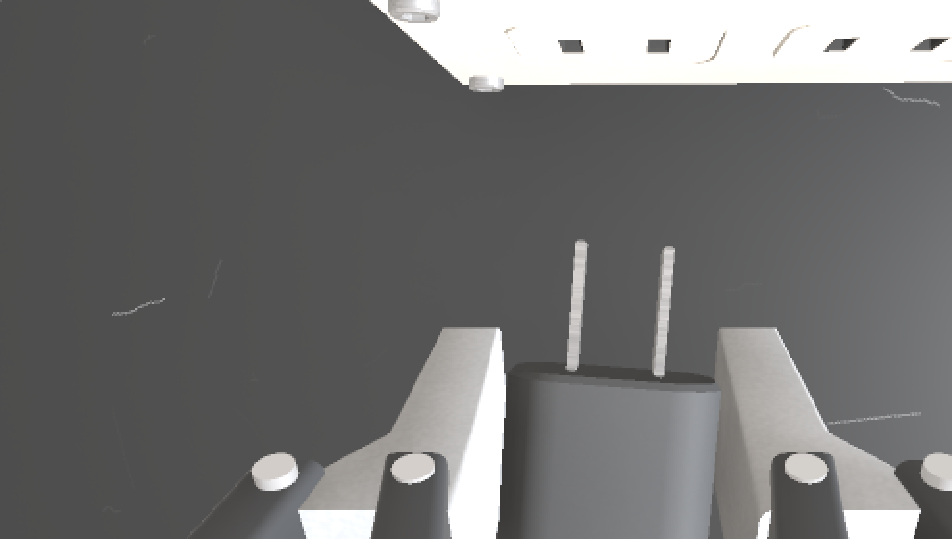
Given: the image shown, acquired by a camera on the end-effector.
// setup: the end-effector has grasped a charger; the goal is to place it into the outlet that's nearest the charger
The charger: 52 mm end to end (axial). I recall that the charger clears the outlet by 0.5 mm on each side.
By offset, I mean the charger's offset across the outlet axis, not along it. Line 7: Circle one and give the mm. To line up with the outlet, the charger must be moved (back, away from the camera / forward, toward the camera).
Back, away from the camera, 4 mm
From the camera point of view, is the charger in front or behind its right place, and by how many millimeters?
In front, 4 mm
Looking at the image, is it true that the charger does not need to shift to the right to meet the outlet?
Yes
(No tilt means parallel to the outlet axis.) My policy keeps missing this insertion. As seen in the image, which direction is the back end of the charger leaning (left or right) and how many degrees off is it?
Left, 4 degrees
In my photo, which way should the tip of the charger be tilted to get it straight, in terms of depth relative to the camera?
Toward the camera
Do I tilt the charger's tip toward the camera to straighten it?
Yes.
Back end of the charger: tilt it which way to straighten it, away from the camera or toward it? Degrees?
Away from the camera, 3°
